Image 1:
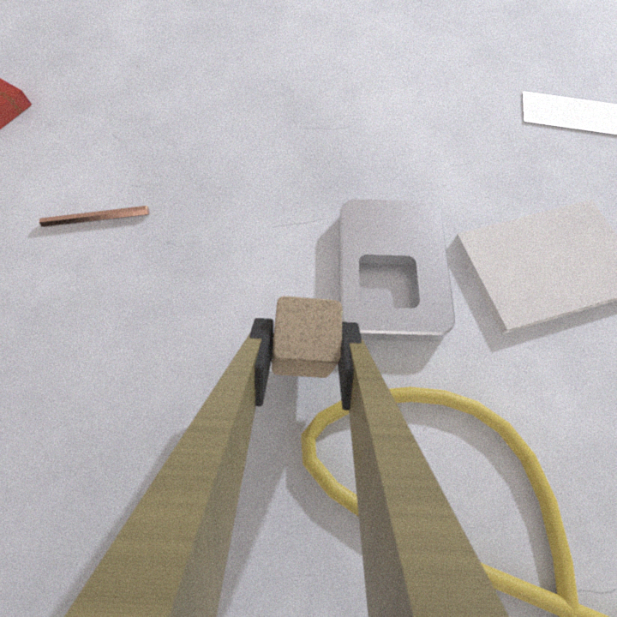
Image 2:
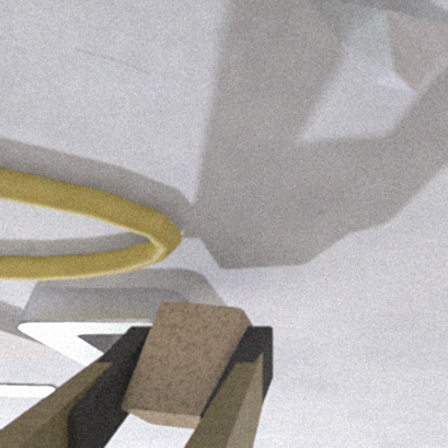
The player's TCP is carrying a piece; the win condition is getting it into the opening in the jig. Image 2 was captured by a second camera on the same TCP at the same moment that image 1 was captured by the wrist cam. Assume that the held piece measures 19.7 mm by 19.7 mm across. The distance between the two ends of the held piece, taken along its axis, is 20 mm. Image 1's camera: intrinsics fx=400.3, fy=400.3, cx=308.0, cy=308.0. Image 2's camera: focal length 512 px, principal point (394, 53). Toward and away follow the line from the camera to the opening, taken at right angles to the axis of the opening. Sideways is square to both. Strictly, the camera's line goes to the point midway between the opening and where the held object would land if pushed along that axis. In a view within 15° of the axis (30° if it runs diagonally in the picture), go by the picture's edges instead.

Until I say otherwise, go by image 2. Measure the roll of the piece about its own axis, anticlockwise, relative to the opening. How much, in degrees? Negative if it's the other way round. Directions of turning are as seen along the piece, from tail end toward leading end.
-1
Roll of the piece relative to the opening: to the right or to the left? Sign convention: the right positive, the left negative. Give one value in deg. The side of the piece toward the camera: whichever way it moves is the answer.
+1
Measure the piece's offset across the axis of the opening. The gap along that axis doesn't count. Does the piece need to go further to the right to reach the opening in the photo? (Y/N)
N
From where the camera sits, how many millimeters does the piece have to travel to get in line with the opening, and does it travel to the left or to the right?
18.0 mm, to the left
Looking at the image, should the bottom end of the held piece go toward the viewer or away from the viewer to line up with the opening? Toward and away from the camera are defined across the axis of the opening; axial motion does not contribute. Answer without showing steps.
Away
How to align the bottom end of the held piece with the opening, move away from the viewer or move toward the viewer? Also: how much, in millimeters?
Away, 37.0 mm
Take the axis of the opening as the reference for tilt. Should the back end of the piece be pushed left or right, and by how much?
Right, 5°
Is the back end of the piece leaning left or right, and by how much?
Left, 5°
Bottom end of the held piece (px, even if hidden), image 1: (302, 348)
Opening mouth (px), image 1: (388, 280)
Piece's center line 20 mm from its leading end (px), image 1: (308, 328)
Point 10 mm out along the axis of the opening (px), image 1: (394, 267)
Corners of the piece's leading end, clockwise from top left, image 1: (276, 319), (330, 324), (328, 377), (272, 373)
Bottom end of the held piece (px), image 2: (212, 317)
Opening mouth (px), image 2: (128, 345)
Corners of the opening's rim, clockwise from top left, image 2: (71, 333), (153, 333), (179, 355), (106, 355)
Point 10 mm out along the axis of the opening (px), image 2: (115, 387)
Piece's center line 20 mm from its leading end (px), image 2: (180, 419)
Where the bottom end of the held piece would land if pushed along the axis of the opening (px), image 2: (213, 312)
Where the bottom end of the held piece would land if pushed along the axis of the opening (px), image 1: (302, 348)
